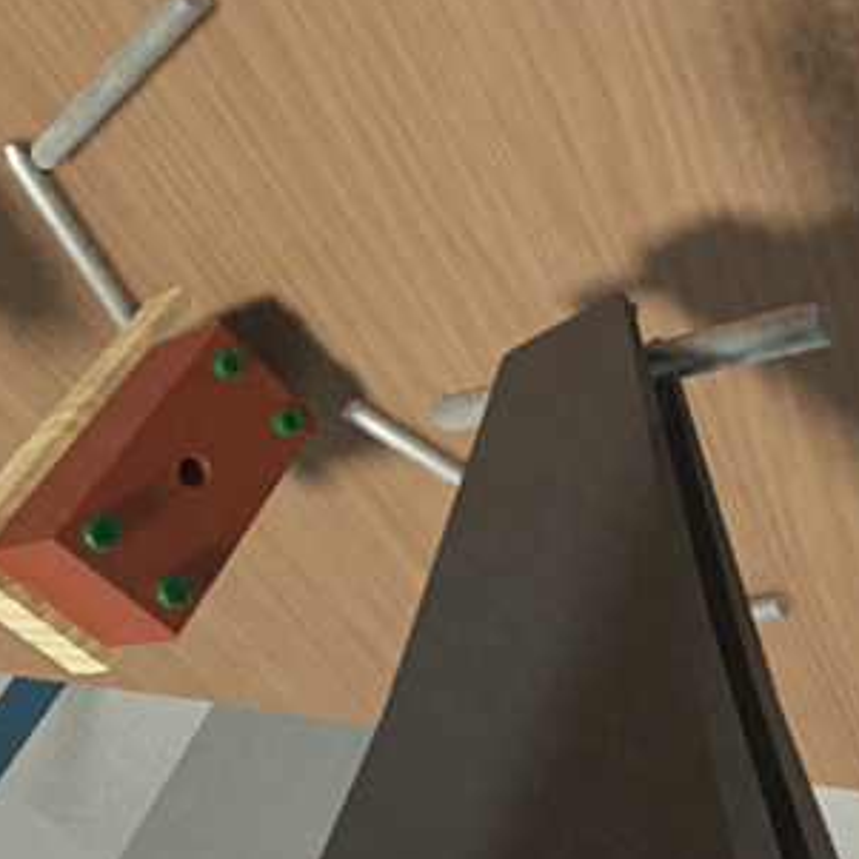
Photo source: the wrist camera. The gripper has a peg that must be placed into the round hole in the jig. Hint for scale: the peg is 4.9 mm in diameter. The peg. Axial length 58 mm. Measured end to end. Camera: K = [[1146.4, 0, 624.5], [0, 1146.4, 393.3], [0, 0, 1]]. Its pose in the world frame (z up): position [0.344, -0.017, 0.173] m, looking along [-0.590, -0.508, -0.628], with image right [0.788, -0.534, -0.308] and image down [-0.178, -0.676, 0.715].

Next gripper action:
Shift the peg 0.5 mm up in the image and 0.7 mm farther from the camera. Then guide it straight in.

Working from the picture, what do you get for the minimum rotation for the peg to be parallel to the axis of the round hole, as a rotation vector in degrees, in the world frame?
[0, -1, 0]

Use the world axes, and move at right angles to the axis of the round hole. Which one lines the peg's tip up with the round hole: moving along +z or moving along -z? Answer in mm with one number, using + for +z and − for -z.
-0.9

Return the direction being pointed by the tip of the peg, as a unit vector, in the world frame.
[-1.00, 0.01, 0.01]

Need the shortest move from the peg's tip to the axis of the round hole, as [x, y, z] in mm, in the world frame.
[0.0, 0.0, -0.9]
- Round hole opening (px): [193, 472]
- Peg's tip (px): [435, 417]
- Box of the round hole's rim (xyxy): [179, 456, 207, 487]
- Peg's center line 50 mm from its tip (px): [762, 337]
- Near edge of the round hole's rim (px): [180, 475]
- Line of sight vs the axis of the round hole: 33°
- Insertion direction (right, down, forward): [-0.79, 0.18, 0.59]
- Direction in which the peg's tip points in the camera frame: [-0.79, 0.18, 0.58]
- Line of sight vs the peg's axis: 45°
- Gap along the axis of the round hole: 57.1 mm
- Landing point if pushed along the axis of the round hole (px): [191, 476]
